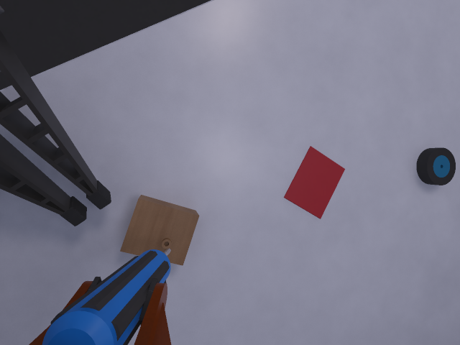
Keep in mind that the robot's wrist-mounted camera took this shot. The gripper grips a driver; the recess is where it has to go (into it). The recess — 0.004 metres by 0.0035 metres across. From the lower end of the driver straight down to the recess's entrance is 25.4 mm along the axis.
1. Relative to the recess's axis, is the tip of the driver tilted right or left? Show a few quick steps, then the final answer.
Tip at (168, 250)
50 mm back along its center line: (146, 274)
If it were straight, that would be at (170, 283)
The difference has a component of 24.2 px left
At about 2.07 px/mm, that's 24.2 / 2.07 = 11.7 mm
Its rear end leans asin(11.7 / 50) = 14° that way, so its tip points right
Final answer: Right
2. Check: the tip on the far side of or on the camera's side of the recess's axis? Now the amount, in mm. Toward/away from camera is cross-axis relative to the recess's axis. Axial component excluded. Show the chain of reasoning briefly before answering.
Tip at (168, 250), recess at (166, 244)
Gap along the axis ≈ 25.4 mm
Pushed straight in, it lands at (168, 239)
Its miss has a component of 4.3 px towards the camera
Scale that way ≈ 1.24 px/mm
Offset = 4.3 / 1.24 = 3.5 mm
Final answer: 3.5 mm to the camera's side
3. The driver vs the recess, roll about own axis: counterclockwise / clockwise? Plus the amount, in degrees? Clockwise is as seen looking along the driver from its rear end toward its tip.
Unclear from this view: somewhere between 7° clockwise and 51° counterclockwise. I'd look again from closer, or from another side.
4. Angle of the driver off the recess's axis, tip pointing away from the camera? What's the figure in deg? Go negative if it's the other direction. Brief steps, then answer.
Tip at (168, 250)
50 mm back along its center line: (146, 274)
If it were straight, that would be at (170, 283)
The difference has a component of 11.0 px towards the camera
At about 1.95 px/mm, that's 11.0 / 1.95 = 5.6 mm
Its rear end leans asin(5.6 / 50) = 6° that way, so its tip points away from the camera
Final answer: 6
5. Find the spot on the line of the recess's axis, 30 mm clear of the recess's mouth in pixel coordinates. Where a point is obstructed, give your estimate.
(166, 258)
